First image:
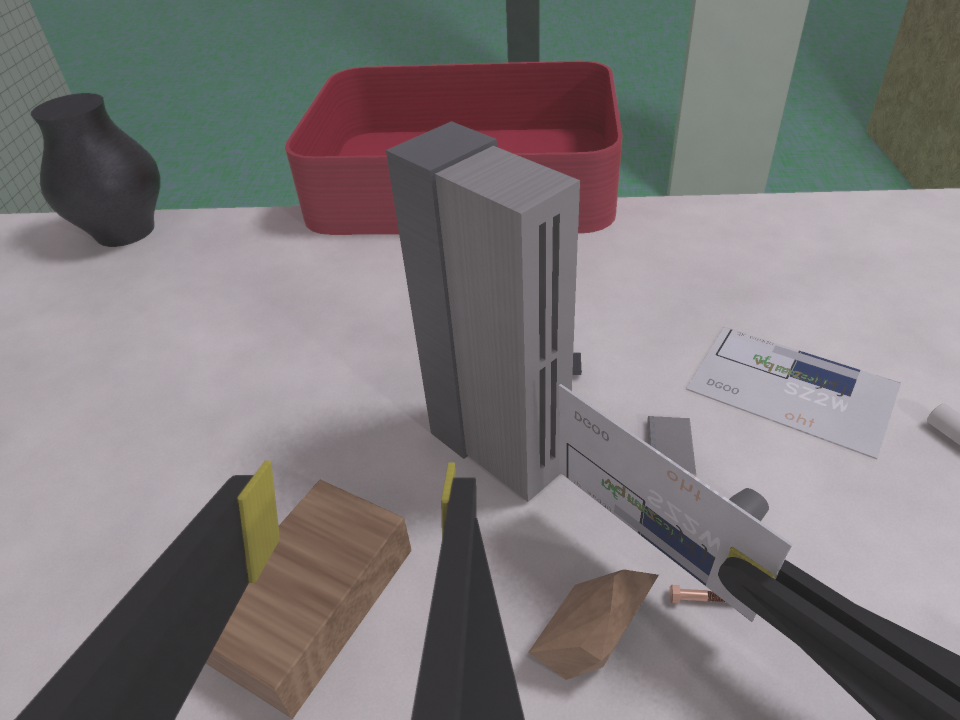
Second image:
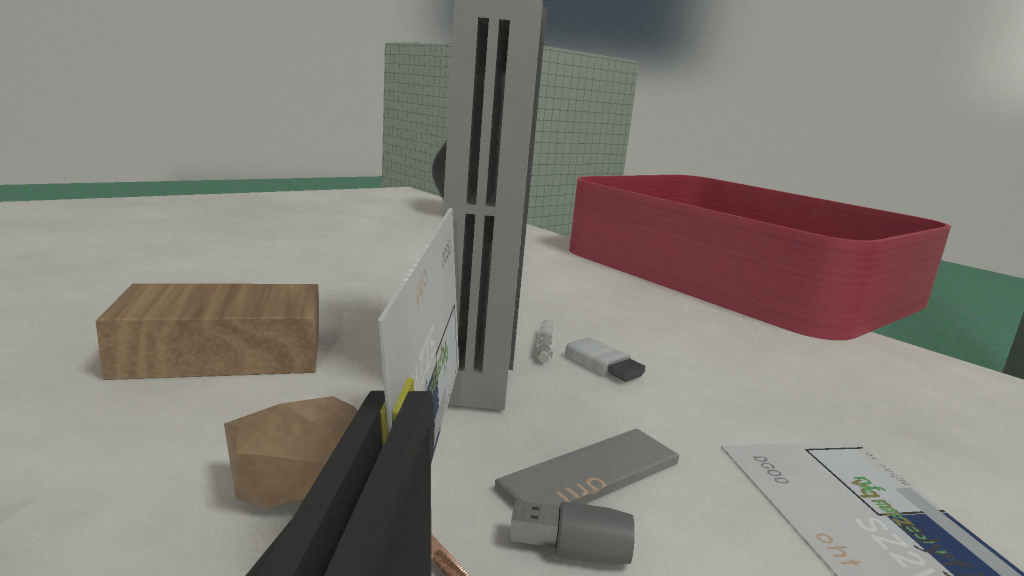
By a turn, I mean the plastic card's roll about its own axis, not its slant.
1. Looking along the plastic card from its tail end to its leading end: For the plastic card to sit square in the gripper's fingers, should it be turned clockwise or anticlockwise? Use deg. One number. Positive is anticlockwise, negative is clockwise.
0
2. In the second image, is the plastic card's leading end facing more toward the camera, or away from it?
away
